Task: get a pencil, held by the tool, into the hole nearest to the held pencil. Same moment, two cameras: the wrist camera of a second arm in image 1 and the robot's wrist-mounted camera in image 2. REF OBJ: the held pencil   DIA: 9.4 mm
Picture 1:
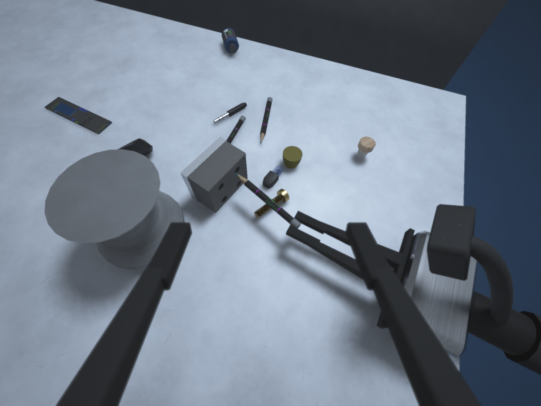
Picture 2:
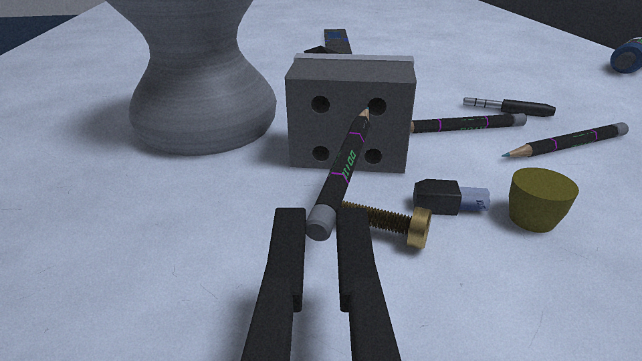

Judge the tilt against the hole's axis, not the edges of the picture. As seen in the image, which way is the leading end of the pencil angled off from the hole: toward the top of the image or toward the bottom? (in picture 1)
top
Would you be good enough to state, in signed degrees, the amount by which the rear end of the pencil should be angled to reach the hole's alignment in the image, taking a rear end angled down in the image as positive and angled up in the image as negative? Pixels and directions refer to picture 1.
-7.0°
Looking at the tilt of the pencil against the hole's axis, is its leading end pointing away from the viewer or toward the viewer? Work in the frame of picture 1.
away
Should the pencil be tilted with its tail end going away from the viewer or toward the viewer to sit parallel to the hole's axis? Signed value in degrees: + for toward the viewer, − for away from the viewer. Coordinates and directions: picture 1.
-3.3
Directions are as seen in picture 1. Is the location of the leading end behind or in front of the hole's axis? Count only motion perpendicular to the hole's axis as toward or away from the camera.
in front
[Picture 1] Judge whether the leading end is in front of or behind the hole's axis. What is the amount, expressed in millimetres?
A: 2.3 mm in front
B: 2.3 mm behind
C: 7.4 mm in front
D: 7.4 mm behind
A
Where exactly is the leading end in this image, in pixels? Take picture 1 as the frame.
(235, 173)
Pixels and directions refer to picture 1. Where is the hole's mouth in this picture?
(237, 170)
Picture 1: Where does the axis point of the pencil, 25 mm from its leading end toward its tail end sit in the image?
(249, 185)
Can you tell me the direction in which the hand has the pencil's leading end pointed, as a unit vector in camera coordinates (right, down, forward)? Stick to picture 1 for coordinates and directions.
[-0.73, -0.62, 0.30]
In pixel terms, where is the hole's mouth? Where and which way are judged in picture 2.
(376, 107)
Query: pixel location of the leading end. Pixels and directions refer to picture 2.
(367, 107)
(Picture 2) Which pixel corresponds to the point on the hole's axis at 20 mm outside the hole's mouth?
(376, 122)
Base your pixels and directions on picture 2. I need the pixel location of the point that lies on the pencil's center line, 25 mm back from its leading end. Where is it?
(359, 127)
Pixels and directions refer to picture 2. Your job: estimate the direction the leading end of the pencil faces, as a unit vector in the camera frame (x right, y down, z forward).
[0.26, -0.54, 0.80]
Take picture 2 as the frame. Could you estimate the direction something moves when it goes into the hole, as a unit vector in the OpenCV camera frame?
[0.12, -0.55, 0.83]
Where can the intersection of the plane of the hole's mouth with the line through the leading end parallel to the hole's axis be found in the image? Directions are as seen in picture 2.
(367, 106)
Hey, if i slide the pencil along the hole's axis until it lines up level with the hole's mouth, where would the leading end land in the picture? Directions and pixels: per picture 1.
(234, 172)
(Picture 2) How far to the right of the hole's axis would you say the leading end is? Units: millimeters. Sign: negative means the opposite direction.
-4.9
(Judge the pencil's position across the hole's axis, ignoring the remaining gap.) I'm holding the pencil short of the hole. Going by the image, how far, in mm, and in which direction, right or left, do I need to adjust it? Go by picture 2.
4.9 mm, right
